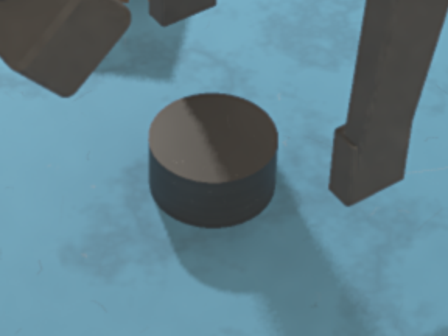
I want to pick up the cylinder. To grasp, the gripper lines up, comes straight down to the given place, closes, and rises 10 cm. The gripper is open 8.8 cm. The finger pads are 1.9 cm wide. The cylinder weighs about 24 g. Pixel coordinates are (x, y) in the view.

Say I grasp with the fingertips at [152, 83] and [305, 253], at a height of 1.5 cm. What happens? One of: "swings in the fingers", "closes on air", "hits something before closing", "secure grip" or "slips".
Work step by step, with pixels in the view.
Way in: clear.
The fingers overlap it by 0.6 cm from their tips.
Width at the pads: 4.0 cm
Once gripped, the pads press on it head-on.
Weight: about 24 g
Center of mass: [212, 159], 0.0 cm horizontally from the middle of where it's gripped
The pads can hold that.
Answer: secure grip
